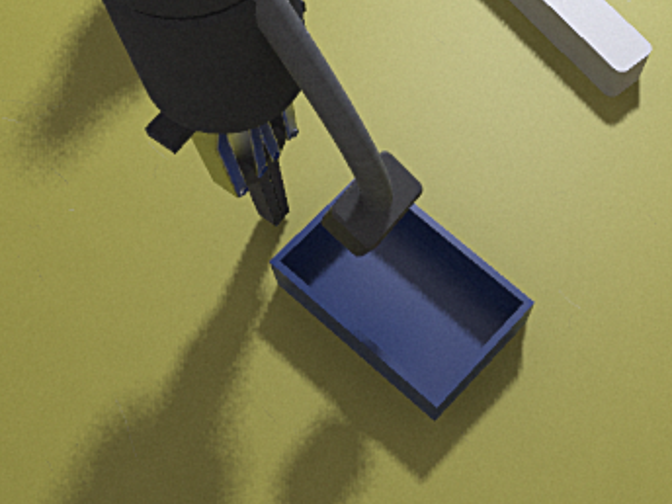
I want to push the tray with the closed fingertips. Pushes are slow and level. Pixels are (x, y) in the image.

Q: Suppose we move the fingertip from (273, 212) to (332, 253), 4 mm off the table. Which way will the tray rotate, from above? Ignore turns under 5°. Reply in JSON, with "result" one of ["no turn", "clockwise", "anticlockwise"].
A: {"result": "no turn"}
